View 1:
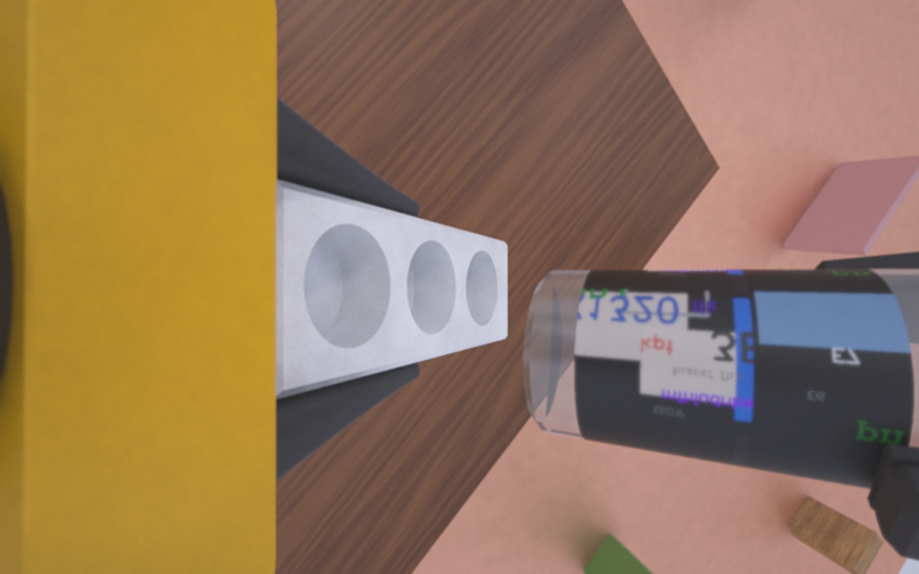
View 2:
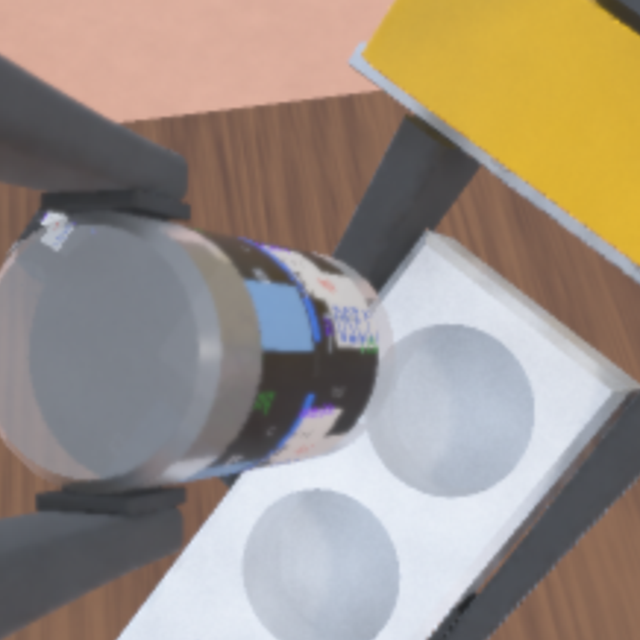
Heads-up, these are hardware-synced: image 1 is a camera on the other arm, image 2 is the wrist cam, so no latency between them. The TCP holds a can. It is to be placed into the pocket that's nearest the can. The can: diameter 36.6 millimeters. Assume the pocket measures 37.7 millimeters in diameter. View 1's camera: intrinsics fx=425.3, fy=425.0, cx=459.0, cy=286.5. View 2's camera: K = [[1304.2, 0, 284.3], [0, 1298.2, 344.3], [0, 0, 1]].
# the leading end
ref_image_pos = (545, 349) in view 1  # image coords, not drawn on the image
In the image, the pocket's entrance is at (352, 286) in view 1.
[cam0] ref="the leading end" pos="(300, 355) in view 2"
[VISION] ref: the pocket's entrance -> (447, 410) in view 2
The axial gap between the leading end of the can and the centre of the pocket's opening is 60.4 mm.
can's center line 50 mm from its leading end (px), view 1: (820, 371)
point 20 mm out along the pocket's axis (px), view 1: (407, 285)
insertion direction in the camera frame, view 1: [-0.88, 0.01, 0.47]
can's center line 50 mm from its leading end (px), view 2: (160, 353)
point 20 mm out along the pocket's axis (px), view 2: (421, 413)
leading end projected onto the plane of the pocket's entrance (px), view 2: (401, 358)
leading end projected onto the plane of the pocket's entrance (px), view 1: (347, 336)
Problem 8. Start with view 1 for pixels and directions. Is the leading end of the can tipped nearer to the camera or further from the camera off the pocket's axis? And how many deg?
nearer, 1 degree
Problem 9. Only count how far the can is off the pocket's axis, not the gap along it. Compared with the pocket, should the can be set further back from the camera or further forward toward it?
Further back
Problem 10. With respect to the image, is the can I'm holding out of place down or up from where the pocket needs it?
down
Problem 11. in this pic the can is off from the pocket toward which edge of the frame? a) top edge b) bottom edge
b
